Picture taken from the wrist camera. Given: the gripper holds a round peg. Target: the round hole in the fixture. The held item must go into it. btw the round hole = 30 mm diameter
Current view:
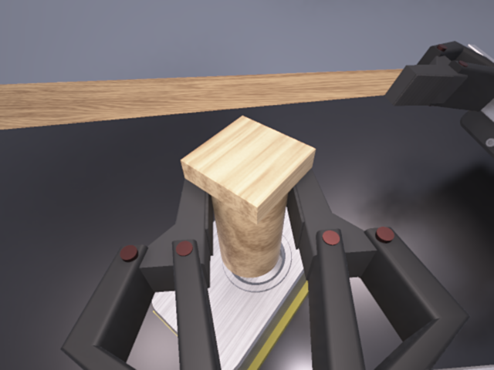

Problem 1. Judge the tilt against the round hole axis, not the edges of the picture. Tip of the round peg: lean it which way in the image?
Right
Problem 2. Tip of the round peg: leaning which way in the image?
Left
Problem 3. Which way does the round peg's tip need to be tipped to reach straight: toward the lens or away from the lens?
Away from the lens, by 5°.
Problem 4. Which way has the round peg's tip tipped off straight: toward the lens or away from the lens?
Toward the lens, by 5°.
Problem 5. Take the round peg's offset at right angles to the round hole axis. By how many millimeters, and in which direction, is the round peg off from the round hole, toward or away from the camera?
9 mm toward the camera
